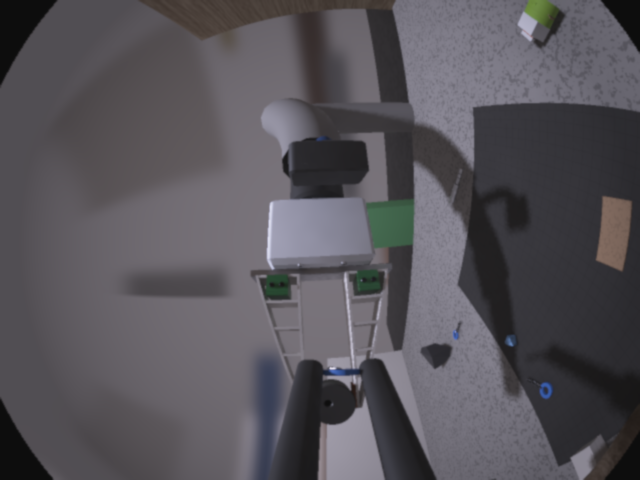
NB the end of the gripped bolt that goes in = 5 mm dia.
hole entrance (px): [328, 403]
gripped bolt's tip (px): [330, 370]
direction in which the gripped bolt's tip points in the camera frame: [-0.16, 0.50, 0.85]
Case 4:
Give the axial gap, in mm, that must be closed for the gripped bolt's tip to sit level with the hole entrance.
Unclear from this far: probably 8 to 26 mm. A closer look would help.
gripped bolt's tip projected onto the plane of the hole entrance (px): [329, 368]
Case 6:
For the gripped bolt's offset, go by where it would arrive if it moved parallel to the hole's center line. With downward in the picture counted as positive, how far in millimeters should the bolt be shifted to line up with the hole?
+26.9 mm
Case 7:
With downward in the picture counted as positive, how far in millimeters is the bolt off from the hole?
-26.9 mm
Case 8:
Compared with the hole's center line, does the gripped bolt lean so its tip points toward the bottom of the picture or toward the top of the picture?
down
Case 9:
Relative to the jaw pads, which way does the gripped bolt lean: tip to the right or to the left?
left
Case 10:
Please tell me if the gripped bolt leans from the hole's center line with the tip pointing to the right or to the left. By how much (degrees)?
6° left
